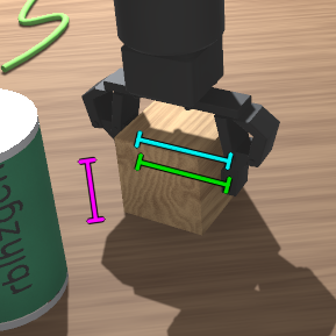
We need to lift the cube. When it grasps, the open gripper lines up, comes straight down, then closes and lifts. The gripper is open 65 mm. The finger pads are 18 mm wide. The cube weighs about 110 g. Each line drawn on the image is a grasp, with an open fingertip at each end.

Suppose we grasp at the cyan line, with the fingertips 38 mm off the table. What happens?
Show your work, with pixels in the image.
Open fingertips: (138, 139) and (229, 161)
Way in: clear.
The fingers overlap it by 19 mm from their tips.
Width at the pads: 57 mm
Once gripped, the pads press on it head-on.
Weight: about 110 g
Center of mass: (181, 162), 1 mm horizontally from the middle of where it's gripped
The pads can hold that.
Answer: It's held firmly, and lifts cleanly.
